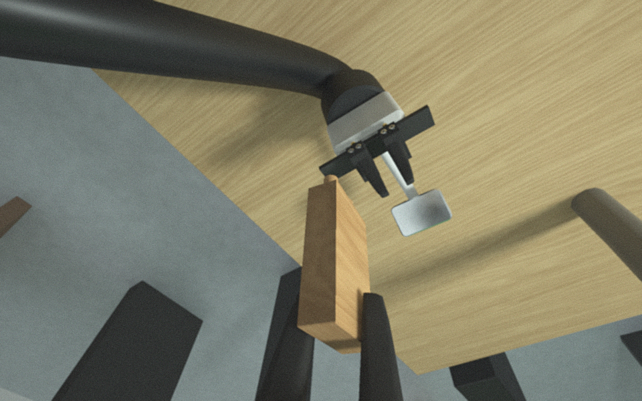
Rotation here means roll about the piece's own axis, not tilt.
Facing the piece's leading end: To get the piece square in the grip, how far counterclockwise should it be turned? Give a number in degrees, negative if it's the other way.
22
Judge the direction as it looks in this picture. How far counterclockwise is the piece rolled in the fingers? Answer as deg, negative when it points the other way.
22
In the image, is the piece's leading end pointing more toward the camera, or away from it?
away
